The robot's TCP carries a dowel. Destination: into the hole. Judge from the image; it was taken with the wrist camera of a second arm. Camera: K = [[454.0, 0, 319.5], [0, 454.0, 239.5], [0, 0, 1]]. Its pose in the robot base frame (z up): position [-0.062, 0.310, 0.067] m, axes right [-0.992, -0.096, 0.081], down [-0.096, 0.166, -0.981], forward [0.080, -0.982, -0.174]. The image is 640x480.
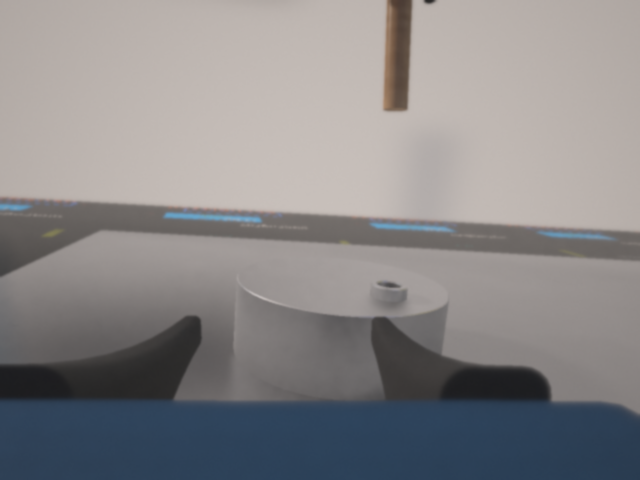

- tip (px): x=395, y=109
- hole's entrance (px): x=389, y=284
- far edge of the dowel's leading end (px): x=395, y=111
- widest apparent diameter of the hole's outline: 24 px
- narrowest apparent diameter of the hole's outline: 6 px
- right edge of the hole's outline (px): x=401, y=285
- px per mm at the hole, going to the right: 3.1
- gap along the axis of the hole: 54.5 mm
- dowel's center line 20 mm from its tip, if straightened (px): x=402, y=40
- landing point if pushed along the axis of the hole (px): x=377, y=281

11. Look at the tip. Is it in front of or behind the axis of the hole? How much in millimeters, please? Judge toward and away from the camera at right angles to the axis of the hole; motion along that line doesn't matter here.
1.0 mm behind

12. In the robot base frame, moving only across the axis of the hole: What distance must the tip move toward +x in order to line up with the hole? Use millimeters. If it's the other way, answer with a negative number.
-4.0

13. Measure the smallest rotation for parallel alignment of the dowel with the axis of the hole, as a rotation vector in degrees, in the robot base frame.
[-2, -4, 0]

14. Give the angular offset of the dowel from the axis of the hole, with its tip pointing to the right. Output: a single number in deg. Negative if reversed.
4

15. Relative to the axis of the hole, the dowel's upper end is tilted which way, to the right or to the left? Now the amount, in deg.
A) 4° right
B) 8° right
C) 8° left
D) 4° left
D

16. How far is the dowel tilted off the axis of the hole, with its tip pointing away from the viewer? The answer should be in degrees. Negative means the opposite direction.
-2

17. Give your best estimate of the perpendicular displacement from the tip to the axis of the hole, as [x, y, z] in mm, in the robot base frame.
[-4.0, 1.3, 0.0]

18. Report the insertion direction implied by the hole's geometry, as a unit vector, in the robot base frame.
[0.00, 0.00, -1.00]
